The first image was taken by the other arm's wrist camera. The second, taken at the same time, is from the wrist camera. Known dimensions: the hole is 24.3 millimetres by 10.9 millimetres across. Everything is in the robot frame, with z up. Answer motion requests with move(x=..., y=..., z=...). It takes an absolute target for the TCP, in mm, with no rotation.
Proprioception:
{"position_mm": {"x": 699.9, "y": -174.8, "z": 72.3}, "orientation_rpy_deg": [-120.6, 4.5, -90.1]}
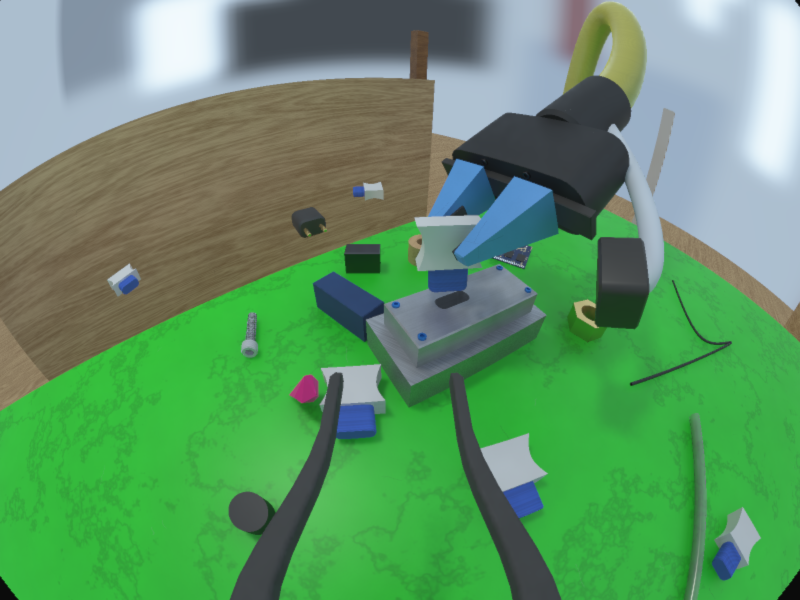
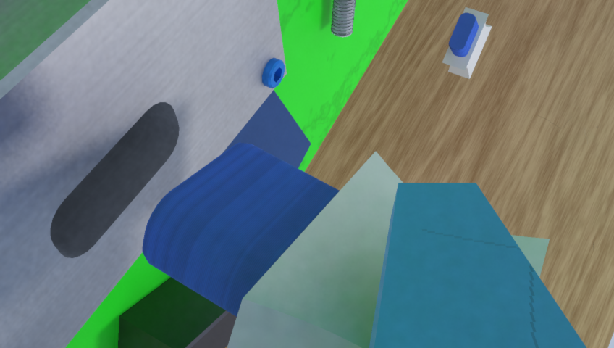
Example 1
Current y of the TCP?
-174.8
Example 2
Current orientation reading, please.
[-120.6, 4.5, -90.1]
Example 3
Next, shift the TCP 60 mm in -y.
move(x=699.9, y=-234.8, z=72.3)
